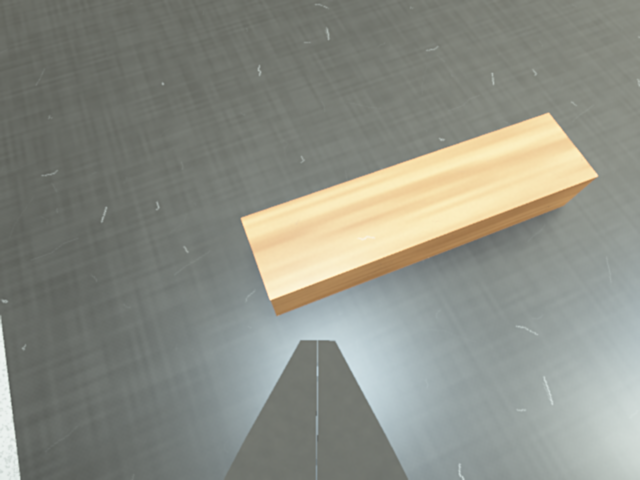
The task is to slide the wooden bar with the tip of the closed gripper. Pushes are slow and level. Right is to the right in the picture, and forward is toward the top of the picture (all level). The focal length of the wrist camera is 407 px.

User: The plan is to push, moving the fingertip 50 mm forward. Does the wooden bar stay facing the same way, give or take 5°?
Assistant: No.

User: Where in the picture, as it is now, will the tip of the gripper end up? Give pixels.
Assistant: (317, 220)

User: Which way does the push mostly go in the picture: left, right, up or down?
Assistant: up

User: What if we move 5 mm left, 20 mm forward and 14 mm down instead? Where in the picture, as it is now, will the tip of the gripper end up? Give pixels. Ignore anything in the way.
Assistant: (305, 304)

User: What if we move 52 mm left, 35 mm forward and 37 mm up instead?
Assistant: (137, 207)

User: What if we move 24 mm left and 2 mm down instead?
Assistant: (247, 353)
